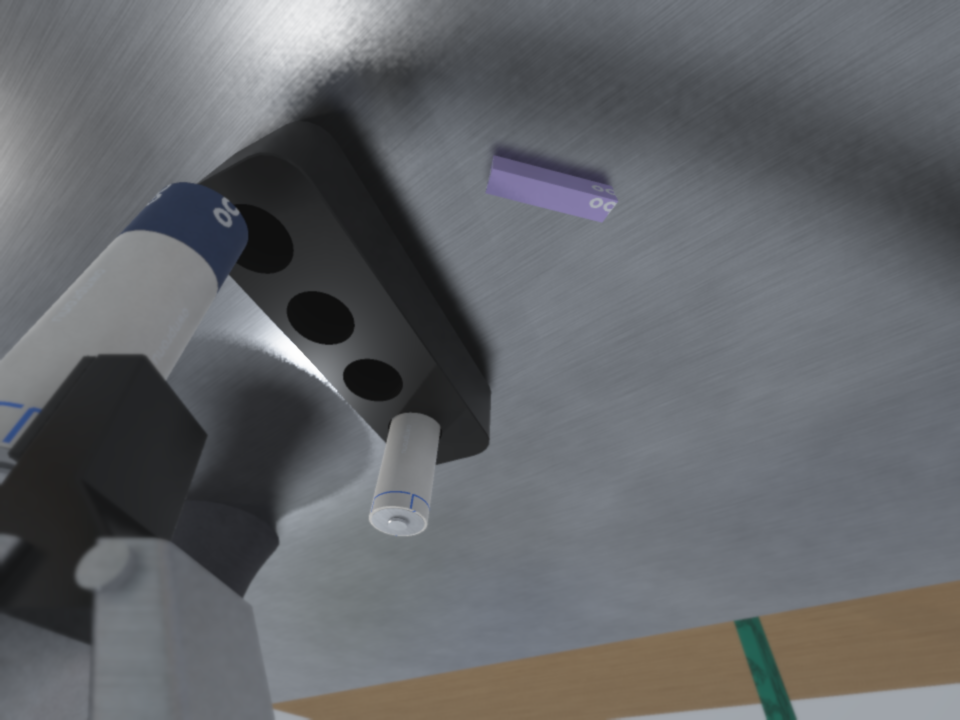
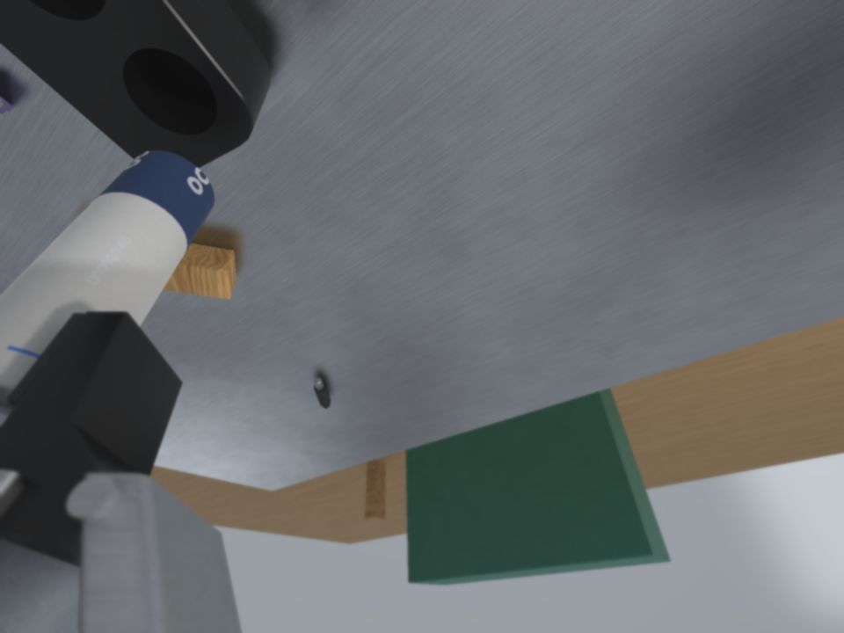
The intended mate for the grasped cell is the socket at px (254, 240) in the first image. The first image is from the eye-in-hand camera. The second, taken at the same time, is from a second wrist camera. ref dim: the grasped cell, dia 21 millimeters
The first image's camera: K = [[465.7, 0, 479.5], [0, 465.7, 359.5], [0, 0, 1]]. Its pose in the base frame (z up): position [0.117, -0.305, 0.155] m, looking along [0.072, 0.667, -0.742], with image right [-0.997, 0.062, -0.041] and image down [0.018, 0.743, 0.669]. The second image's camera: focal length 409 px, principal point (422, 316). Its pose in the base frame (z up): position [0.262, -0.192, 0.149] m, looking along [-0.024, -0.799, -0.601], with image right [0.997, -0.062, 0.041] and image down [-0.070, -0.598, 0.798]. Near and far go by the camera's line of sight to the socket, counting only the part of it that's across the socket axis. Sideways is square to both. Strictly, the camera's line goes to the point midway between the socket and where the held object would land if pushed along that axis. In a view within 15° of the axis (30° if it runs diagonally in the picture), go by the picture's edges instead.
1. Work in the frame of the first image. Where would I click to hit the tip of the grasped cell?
(203, 221)

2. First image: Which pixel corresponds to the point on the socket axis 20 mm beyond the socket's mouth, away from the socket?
(225, 276)

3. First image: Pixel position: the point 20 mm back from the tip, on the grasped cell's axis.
(167, 270)

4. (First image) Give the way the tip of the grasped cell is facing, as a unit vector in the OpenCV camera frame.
[0.00, -0.74, 0.67]

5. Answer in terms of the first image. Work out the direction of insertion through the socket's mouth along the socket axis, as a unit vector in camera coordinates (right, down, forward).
[0.04, -0.67, 0.74]

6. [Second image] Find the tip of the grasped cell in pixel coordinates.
(174, 186)

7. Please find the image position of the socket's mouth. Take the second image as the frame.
(171, 95)

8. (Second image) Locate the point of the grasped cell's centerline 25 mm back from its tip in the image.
(131, 241)

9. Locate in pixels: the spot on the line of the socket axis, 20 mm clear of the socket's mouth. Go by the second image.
(145, 133)

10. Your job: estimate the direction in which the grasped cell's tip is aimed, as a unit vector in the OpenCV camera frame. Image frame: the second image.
[0.00, -0.74, 0.67]

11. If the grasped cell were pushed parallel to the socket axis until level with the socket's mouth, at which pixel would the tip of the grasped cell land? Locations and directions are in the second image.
(195, 147)

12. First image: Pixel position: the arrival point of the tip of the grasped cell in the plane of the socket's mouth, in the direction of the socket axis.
(237, 190)

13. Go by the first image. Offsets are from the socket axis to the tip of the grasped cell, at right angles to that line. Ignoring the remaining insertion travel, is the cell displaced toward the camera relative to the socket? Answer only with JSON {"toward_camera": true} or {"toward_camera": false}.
{"toward_camera": true}

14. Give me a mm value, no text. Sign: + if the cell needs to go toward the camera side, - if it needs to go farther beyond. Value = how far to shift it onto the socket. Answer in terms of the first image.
-10

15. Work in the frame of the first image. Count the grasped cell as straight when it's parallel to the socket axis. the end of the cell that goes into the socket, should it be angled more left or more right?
right

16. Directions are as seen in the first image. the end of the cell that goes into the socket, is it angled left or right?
left

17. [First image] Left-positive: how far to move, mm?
-12 mm

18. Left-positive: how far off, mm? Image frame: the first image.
12 mm

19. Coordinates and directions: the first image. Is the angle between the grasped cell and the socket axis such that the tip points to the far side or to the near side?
near side

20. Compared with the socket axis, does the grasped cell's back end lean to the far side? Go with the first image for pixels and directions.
yes

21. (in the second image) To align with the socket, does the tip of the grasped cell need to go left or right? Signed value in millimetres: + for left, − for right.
11

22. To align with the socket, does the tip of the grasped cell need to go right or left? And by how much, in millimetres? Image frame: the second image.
11 mm left

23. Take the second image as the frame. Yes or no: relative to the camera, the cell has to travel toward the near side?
Yes

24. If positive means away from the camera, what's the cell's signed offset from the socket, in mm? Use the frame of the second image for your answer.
+11 mm
